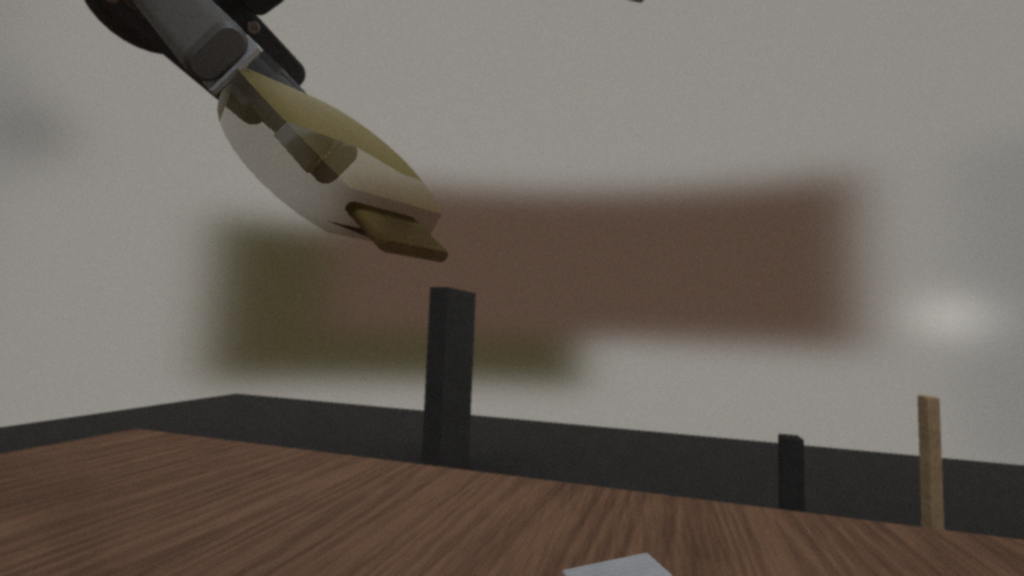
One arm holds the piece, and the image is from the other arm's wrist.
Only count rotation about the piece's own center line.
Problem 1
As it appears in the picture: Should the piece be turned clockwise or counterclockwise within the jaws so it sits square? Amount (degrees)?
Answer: Clockwise, 22°

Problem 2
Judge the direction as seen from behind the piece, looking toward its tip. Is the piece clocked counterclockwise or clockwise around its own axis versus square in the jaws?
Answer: Clockwise
